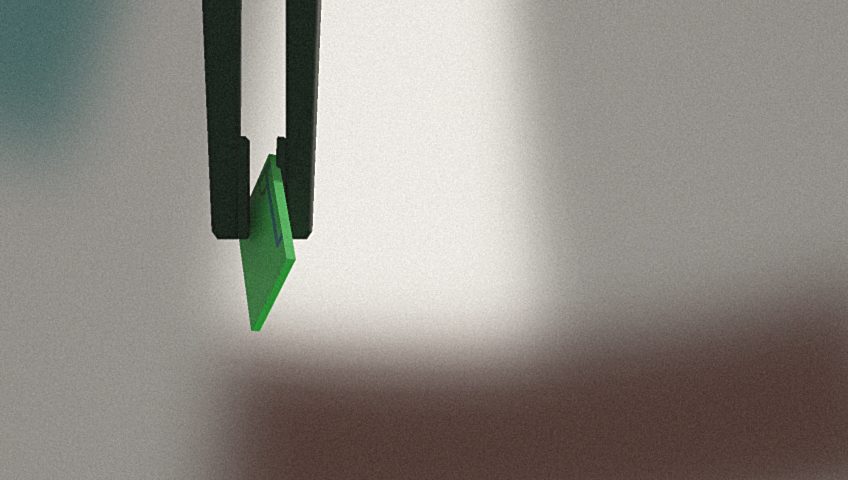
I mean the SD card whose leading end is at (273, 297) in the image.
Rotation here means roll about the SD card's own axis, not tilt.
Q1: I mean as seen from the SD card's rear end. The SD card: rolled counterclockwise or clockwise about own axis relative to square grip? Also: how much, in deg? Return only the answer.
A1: counterclockwise, 20 deg
